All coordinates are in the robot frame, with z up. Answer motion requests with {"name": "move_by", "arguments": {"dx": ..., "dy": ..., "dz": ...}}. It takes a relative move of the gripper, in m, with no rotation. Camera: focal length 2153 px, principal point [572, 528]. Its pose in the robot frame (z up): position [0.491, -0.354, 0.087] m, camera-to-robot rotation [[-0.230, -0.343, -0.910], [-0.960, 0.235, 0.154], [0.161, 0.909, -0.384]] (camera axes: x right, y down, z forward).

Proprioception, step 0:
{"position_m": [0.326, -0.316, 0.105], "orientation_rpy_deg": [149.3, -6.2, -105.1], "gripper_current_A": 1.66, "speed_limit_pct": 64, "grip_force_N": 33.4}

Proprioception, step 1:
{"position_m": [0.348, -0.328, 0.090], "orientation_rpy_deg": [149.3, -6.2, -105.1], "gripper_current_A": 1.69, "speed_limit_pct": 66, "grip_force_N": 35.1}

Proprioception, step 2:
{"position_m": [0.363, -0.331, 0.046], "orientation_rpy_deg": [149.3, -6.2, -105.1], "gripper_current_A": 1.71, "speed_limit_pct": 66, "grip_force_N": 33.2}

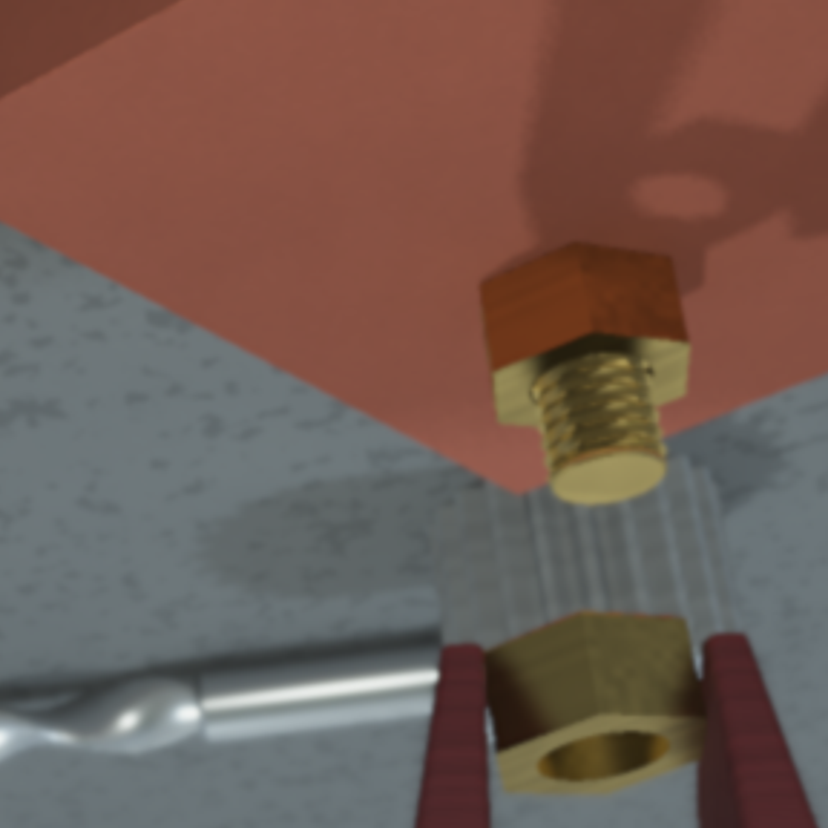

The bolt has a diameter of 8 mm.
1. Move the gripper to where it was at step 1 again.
{"name": "move_by", "arguments": {"dx": -0.015, "dy": 0.003, "dz": 0.044}}
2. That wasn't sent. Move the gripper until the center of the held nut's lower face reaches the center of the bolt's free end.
{"name": "move_by", "arguments": {"dx": -0.001, "dy": -0.003, "dz": -0.012}}
